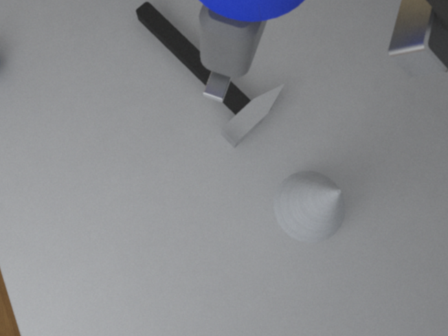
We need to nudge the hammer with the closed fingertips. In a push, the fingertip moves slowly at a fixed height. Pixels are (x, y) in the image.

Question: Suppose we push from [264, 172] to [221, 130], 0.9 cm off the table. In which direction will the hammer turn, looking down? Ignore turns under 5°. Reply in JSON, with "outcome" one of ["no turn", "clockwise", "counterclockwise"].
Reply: {"outcome": "clockwise"}
